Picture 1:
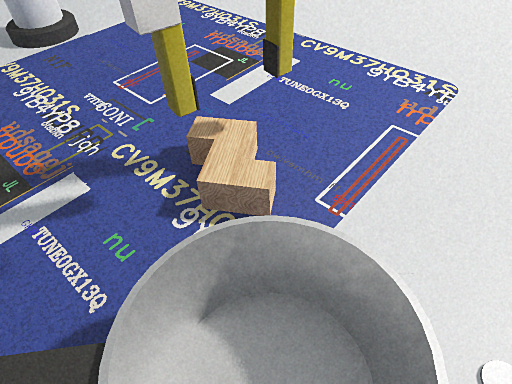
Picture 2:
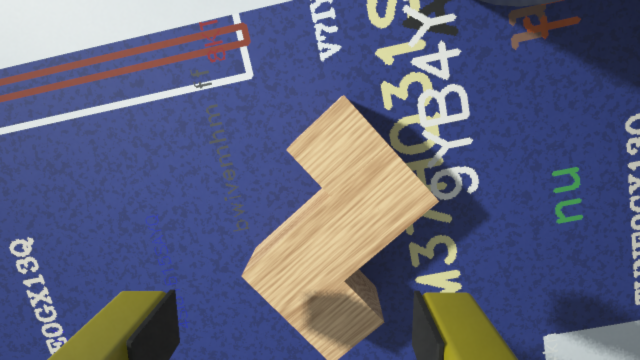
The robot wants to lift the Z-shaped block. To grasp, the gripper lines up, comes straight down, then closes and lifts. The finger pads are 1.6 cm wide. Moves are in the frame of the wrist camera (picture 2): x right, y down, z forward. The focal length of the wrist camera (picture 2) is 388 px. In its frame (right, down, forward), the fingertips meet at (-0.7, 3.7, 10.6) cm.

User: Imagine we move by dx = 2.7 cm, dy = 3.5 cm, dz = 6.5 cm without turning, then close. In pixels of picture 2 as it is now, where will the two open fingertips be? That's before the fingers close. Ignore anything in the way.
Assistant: (292, 344) and (438, 345)

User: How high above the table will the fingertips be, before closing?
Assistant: 1.6 cm

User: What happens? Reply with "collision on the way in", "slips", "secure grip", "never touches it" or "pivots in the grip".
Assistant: slips

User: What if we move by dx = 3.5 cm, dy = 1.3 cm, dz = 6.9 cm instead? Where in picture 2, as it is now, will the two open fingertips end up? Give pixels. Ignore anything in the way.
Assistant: (311, 290) and (454, 290)
